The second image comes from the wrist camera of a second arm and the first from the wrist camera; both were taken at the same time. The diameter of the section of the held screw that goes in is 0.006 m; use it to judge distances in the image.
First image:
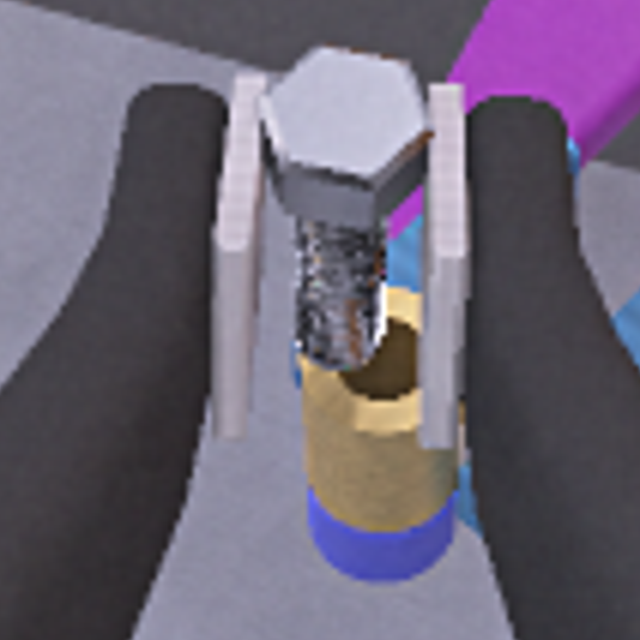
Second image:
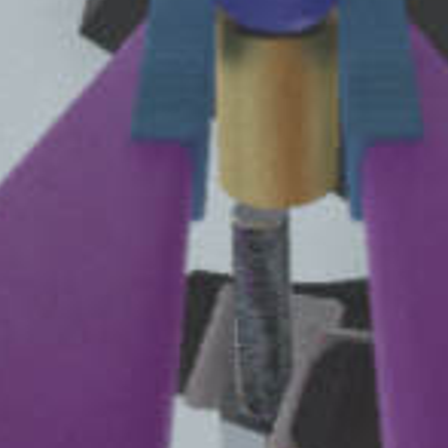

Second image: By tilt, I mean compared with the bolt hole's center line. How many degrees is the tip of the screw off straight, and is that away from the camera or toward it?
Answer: 1.6°, away from the camera
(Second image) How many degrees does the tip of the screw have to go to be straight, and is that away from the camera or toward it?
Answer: 1.6°, toward the camera
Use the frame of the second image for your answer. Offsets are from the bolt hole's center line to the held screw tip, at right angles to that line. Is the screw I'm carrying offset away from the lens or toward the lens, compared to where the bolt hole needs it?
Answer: It's offset away from the lens.
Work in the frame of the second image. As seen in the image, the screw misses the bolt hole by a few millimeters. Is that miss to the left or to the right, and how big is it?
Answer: To the left, 1.6 mm
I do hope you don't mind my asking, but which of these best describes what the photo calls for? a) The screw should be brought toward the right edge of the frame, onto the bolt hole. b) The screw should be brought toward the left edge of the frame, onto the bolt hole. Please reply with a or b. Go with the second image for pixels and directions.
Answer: a
